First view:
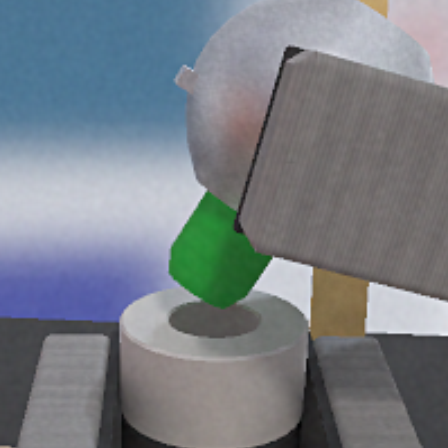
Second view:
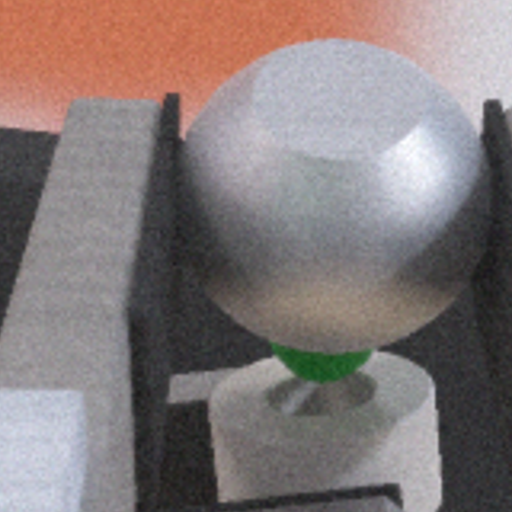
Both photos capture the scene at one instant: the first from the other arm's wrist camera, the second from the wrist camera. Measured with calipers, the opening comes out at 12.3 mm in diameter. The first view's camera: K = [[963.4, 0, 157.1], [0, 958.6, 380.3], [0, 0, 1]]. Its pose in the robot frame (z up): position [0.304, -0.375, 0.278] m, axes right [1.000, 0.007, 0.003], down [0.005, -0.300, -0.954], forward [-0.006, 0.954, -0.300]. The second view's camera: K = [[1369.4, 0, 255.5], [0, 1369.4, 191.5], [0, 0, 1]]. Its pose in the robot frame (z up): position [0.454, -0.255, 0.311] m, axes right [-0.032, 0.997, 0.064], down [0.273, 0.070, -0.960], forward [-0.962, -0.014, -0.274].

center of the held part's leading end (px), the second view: x=321, y=349

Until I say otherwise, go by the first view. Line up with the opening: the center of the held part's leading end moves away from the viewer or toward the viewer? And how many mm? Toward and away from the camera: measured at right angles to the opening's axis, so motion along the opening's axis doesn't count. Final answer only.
toward, 0.3 mm

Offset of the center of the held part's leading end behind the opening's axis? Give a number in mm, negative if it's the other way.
0.3
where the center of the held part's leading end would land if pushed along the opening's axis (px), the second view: x=324, y=382
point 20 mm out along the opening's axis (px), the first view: x=218, y=172
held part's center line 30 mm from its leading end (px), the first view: x=327, y=92
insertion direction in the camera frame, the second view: [0.10, 0.96, 0.27]

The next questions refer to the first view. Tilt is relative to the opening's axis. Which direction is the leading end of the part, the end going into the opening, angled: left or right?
left

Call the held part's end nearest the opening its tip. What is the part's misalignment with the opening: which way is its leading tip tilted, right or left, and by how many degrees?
Left, 31 degrees
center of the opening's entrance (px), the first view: x=213, y=318
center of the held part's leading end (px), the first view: x=197, y=289
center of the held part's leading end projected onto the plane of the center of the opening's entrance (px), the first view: x=196, y=316

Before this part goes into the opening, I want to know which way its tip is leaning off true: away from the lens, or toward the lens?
Toward the lens

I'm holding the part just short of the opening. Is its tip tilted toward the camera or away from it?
Toward the camera.
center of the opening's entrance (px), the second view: x=320, y=390
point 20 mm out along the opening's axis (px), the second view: x=304, y=222
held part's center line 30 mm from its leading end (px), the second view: x=333, y=169
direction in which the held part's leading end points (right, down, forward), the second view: [0.00, 0.67, 0.74]
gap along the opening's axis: 4.0 mm
